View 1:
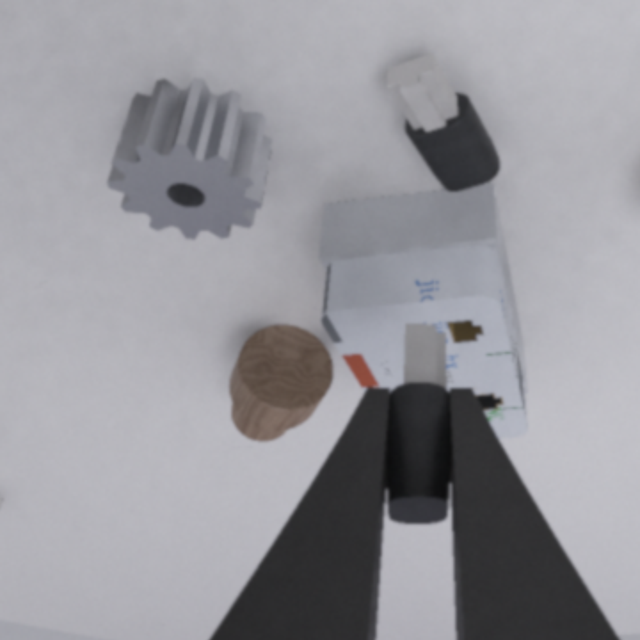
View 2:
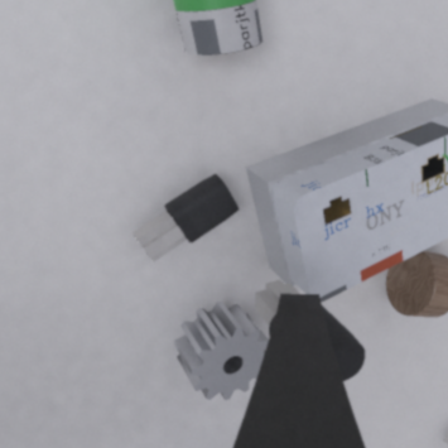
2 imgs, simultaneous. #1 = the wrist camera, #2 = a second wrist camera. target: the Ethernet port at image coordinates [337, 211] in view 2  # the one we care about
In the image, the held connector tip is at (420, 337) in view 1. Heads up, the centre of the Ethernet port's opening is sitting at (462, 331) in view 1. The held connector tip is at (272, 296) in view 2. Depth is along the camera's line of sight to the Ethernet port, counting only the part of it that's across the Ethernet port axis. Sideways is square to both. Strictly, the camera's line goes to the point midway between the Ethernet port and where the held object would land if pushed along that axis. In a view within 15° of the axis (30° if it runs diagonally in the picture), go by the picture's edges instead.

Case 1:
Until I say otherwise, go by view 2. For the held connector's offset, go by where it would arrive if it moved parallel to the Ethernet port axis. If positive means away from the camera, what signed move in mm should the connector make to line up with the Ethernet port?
+19 mm
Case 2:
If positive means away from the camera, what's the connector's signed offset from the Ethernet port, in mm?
-19 mm
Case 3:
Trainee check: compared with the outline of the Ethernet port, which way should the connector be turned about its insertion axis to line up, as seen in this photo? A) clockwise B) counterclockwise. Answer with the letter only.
B
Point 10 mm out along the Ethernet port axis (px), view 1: (463, 363)
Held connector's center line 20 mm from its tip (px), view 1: (419, 422)
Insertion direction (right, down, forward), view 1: [-0.02, -0.83, 0.56]
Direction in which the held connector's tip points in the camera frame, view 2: [-0.53, -0.40, 0.75]
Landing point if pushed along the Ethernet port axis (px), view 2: (240, 262)
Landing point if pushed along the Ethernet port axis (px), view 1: (421, 247)
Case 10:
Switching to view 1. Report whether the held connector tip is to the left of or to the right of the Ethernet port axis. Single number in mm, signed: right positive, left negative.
-10
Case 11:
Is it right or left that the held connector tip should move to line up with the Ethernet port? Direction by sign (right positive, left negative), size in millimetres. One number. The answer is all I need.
+10
